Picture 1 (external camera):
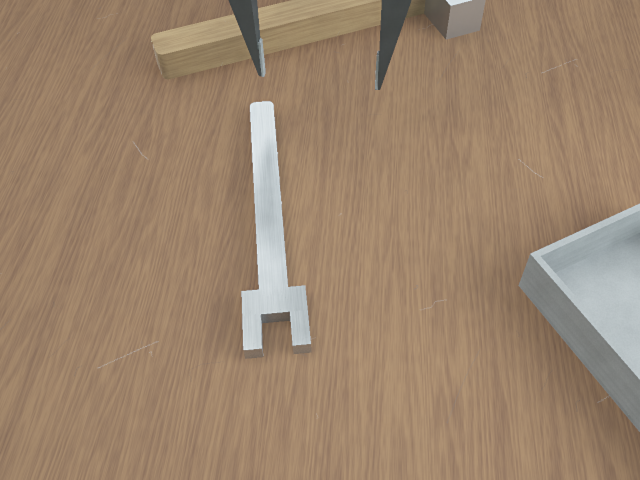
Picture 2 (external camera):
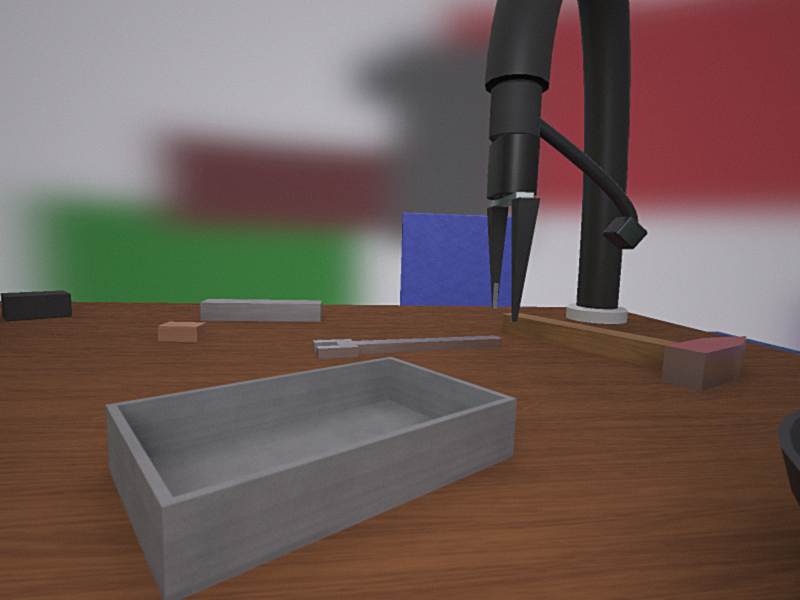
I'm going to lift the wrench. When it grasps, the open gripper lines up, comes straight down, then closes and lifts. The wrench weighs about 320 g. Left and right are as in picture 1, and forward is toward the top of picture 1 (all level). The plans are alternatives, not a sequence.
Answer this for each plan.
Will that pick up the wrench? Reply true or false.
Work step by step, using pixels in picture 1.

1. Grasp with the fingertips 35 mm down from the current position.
Open fingertips: (269, 113) and (373, 126)
Their height above the table: 7 mm
Way in: a finger hits the wrench at (267, 113).
Answer: false

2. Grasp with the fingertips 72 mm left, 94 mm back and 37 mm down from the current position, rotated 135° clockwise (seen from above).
Open fingertips: (154, 249) and (260, 197)
Their height above the table: 6 mm
Way in: a finger hits the wrench at (258, 191).
Answer: false

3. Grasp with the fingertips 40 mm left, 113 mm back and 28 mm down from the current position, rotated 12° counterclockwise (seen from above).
Open fingertips: (194, 238) and (318, 236)
Their height above the table: 15 mm
Way in: clear.
Between the pads: nothing. They close 5 mm short of it.
Answer: false

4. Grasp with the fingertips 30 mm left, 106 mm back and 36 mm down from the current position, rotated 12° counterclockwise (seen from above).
Open fingertips: (211, 237) and (333, 234)
Their height above the table: 6 mm
Way in: clear.
The fingers overlap it by 4 mm from their tips.
Width at the pads: 17 mm
Once gripped, the pads press on it about 5° from head-on.
Weight: about 320 g
Center of mass: (269, 223), 11 mm horizontally from the middle of where it's gripped
The pads can hold that.
Answer: true

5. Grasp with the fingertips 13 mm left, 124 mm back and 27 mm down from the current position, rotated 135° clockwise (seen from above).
Open fingertips: (244, 279) and (351, 221)
Their height above the table: 16 mm
Way in: clear.
Between the pads: nothing. They close 5 mm short of it.
Answer: false
